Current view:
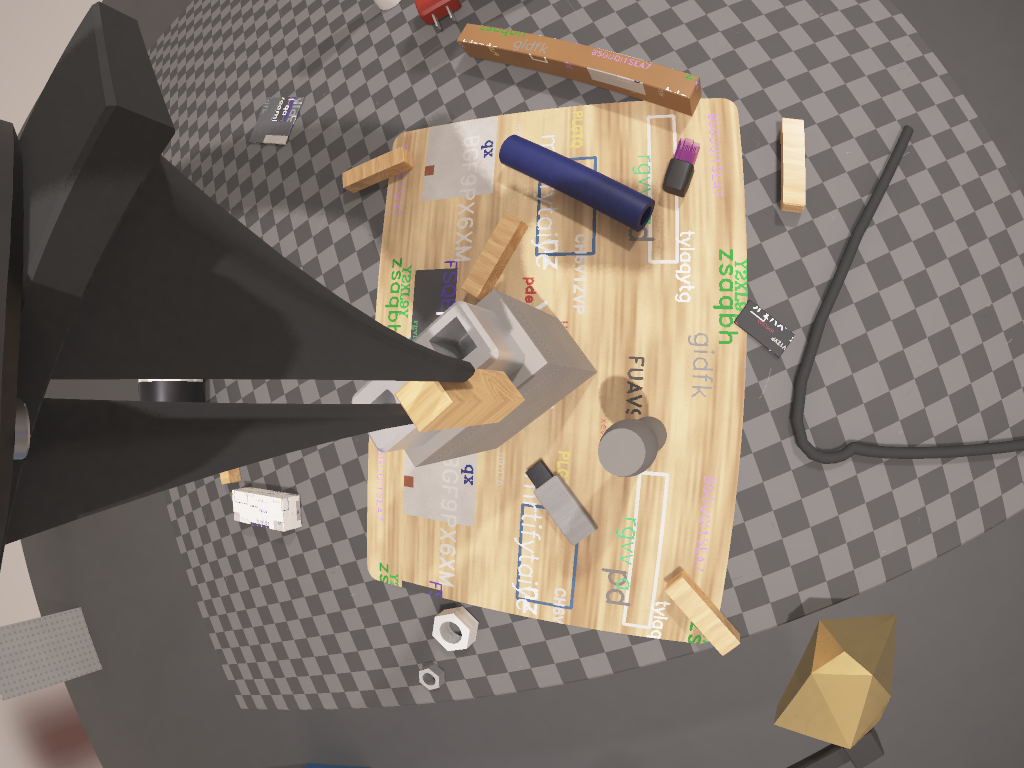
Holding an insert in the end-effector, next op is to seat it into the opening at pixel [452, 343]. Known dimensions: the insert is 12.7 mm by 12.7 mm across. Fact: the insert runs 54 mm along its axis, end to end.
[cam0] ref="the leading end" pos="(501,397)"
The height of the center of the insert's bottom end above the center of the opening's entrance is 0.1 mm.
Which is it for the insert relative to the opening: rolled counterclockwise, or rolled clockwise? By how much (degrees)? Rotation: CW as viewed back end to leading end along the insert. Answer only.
3° counterclockwise
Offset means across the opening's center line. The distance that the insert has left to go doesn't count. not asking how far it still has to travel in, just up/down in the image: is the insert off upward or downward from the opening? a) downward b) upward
a
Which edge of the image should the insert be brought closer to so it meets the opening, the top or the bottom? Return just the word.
top
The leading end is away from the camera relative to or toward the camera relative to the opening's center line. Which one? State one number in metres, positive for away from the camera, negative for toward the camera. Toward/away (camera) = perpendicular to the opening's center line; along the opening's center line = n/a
-0.022
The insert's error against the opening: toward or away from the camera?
Toward
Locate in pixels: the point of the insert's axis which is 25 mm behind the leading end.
(470,397)
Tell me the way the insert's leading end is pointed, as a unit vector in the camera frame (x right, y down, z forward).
[0.37, 0.02, 0.93]
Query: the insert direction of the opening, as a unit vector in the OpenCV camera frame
[0.37, 0.02, 0.93]
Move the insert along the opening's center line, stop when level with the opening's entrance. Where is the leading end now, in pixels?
(502,397)
